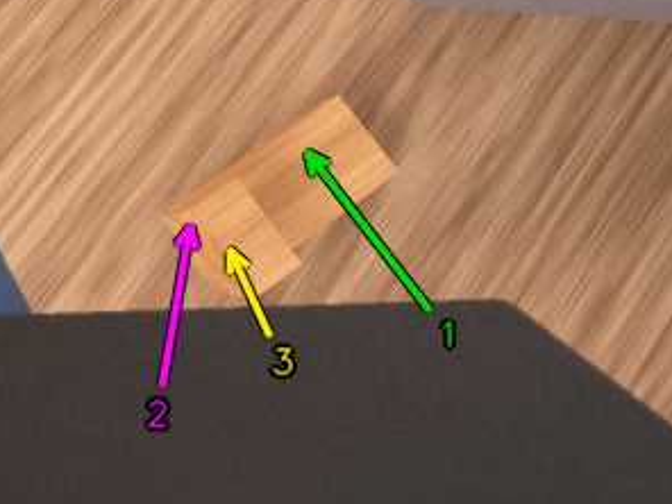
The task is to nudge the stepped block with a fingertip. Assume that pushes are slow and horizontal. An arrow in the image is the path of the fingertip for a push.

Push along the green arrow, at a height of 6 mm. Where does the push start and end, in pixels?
From (428, 308) to (308, 153)

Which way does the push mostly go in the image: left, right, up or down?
up

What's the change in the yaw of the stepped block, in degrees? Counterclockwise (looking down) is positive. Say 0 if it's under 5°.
32
